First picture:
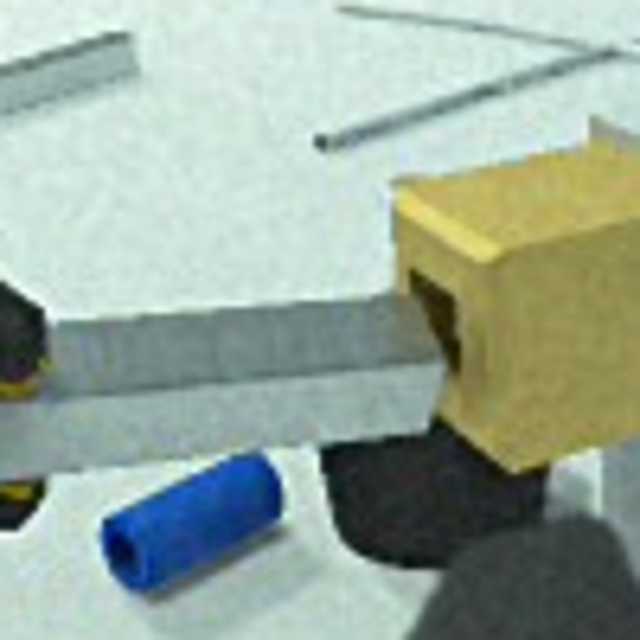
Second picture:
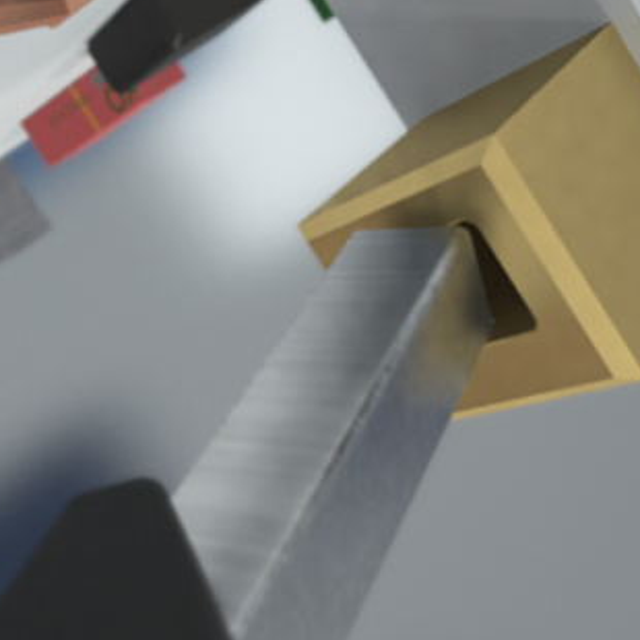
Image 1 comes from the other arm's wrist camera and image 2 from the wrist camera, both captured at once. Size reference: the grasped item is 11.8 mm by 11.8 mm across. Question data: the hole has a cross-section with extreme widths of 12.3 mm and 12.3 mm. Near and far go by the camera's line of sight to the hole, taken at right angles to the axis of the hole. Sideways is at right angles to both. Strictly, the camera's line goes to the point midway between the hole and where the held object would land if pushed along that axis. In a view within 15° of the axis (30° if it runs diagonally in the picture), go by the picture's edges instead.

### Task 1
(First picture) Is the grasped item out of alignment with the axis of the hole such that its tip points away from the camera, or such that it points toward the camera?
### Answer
Toward
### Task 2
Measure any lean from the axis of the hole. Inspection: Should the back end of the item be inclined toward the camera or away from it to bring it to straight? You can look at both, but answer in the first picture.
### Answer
The back end should be inclined 2° toward the camera.
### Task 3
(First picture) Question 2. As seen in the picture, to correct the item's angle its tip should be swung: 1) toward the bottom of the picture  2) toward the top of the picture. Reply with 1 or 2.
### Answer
2
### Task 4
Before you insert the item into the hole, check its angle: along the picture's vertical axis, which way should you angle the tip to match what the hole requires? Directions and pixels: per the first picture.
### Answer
Up
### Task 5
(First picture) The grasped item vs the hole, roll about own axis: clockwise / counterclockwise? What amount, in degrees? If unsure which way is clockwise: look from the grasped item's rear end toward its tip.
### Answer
Clockwise, 22°
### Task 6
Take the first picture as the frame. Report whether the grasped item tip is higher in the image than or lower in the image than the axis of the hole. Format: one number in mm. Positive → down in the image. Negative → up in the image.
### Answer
2.9
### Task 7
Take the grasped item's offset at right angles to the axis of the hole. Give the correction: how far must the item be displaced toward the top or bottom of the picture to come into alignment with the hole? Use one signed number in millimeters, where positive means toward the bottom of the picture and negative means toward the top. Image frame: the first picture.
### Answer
-2.9 mm
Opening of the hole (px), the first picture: (434, 331)
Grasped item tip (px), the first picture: (419, 361)
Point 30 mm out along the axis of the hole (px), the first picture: (181, 398)
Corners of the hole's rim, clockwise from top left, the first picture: (407, 265), (456, 299), (461, 400), (413, 362)
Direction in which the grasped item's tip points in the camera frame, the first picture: [0.90, -0.02, 0.43]
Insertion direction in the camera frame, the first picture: [0.86, -0.16, 0.49]
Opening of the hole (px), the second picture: (453, 291)
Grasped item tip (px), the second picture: (421, 280)
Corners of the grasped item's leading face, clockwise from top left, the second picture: (348, 231), (467, 225), (495, 331), (380, 329)
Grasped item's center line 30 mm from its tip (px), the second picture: (293, 504)
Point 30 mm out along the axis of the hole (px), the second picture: (281, 482)
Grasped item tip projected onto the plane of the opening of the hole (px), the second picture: (432, 268)
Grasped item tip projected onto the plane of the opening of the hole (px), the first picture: (438, 356)
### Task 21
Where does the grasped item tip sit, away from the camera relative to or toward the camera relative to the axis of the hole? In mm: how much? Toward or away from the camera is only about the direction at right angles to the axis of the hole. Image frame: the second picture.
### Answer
Toward, 0.5 mm
